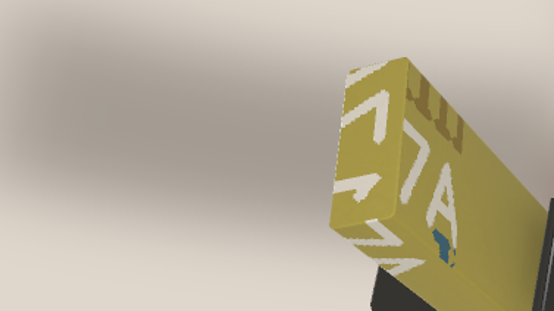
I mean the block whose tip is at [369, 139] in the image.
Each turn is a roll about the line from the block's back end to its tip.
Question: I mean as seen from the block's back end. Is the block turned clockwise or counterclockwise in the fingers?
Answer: clockwise
